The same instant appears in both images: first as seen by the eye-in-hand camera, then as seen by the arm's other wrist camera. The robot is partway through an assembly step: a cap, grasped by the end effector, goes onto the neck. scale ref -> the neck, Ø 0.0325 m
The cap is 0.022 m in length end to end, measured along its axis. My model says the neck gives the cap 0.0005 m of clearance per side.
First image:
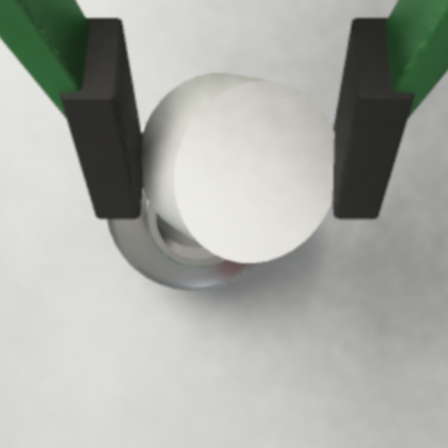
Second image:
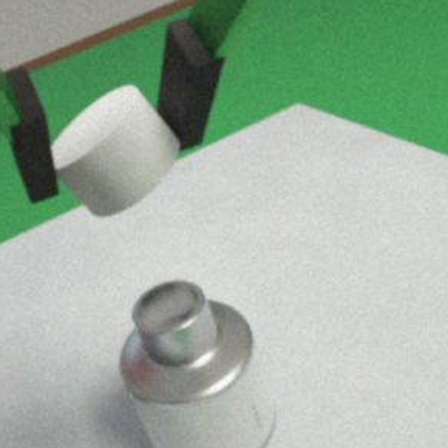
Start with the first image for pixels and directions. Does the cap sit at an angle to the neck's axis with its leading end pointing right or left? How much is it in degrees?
Left, 19 degrees

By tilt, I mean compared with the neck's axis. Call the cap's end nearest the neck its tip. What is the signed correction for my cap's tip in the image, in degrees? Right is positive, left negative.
19°

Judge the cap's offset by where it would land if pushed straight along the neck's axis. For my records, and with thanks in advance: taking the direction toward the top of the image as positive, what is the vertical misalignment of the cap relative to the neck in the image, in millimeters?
+27 mm

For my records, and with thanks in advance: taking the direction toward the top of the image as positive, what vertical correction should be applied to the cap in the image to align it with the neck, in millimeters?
-27 mm

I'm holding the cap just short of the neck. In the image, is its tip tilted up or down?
Up

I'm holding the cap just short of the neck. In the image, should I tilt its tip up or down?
Down

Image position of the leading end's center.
(216, 156)

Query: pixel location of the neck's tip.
(198, 217)

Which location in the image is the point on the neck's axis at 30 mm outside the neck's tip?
(205, 235)

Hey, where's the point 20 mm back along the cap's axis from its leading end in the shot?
(256, 172)

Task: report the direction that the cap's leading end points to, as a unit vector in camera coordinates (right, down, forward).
[-0.42, -0.22, 0.88]

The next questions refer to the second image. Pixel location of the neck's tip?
(167, 304)

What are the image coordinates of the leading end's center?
(133, 175)

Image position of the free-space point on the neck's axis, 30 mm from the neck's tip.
(145, 247)

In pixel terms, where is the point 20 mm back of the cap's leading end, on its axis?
(94, 130)

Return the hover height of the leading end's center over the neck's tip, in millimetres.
74 mm

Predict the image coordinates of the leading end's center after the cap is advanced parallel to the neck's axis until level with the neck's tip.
(195, 341)

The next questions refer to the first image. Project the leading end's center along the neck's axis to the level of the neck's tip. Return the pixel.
(196, 132)

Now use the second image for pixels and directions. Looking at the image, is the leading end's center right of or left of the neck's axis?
Right

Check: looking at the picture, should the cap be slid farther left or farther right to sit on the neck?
Farther left

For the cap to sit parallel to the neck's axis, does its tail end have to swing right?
Yes

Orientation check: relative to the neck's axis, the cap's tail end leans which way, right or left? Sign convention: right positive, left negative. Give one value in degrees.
-19

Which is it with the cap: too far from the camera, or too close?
Too close to the camera, 26 mm.
